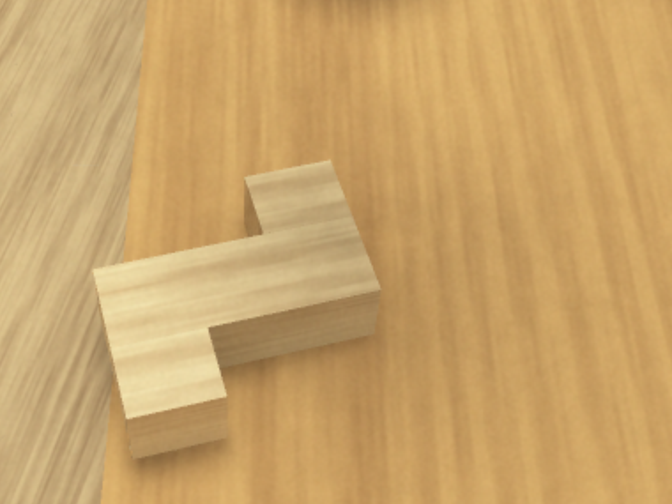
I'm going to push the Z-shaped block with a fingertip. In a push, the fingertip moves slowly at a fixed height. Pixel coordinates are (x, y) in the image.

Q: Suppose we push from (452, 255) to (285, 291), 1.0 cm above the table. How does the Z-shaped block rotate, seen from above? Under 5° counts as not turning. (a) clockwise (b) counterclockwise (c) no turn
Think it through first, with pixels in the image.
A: In the image, it goes mostly left.
The center of mass is at (236, 302).
The push's line passes through the center of mass.
Pushing left, through the center of mass, slides it with almost no turn.
Answer: c
